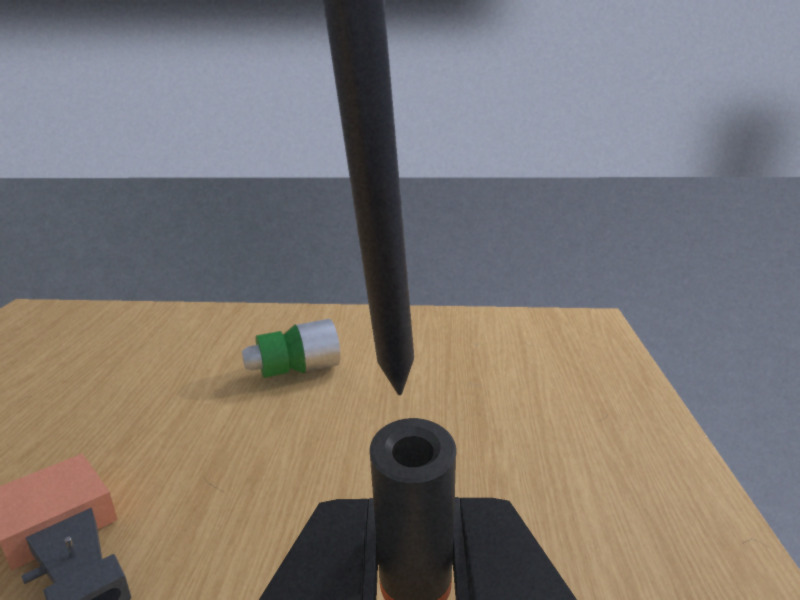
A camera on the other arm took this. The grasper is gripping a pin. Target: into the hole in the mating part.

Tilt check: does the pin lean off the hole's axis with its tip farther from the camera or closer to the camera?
farther

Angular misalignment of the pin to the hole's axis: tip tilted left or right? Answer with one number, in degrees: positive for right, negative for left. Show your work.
Tip at (399, 393)
50 mm back along its center line: (357, 31)
If it were straight, that would be at (386, 11)
The difference has a component of 26.4 px left
At about 10.64 px/mm, that's 26.4 / 10.64 = 2.5 mm
Its back end leans asin(2.5 / 50) = 3° that way, so its tip points right
Answer: +3

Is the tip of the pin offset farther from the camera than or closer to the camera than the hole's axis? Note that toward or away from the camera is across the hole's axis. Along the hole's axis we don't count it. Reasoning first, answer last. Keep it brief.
Tip at (399, 393), hole at (412, 446)
Gap along the axis ≈ 2.2 mm
Pushed straight in, it lands at (400, 404)
Its miss has a component of 42.1 px farther from the camera
Scale that way ≈ 5.0 px/mm
Offset = 42.1 / 5.0 = 8.4 mm
Answer: farther

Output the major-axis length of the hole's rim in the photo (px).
42 px

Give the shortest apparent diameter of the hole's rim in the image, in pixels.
31 px

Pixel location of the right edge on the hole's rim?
(433, 445)

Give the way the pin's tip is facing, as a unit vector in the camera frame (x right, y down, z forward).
[0.08, 0.74, 0.66]

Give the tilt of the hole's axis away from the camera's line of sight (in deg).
44°

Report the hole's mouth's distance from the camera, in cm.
7.9 cm

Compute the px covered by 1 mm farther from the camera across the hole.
5.5

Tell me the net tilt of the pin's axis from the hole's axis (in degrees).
11°
